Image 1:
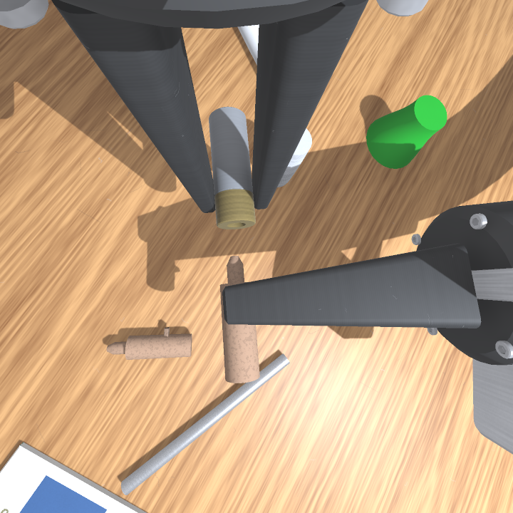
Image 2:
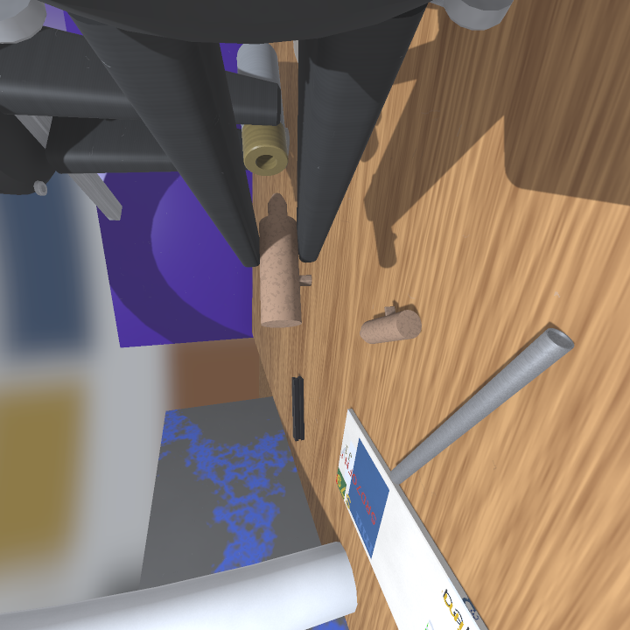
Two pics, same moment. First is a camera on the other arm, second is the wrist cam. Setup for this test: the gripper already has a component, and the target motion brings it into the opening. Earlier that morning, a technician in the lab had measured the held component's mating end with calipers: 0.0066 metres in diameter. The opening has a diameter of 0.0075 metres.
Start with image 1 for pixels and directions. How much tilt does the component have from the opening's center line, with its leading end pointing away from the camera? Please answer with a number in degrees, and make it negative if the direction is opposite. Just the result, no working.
3
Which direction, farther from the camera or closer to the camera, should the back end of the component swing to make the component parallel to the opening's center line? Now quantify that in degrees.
Farther, 3°
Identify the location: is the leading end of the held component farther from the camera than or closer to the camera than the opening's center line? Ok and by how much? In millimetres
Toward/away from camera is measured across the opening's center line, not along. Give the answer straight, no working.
Farther, 2.9 mm
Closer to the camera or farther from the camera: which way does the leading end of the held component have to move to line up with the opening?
Closer
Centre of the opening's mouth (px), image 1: (236, 225)
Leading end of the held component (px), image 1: (234, 256)
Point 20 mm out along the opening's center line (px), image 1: (240, 275)
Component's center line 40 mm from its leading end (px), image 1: (241, 361)
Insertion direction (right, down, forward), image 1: [-0.09, -0.99, 0.13]
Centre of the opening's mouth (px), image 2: (266, 162)
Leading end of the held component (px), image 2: (277, 195)
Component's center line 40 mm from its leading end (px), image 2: (280, 307)
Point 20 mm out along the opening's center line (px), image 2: (270, 213)
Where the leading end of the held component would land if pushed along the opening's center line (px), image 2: (274, 166)
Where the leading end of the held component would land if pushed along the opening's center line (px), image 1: (231, 227)
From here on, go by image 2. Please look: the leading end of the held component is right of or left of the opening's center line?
Right
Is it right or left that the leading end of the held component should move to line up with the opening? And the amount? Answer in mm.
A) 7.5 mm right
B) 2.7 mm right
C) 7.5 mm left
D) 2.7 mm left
D
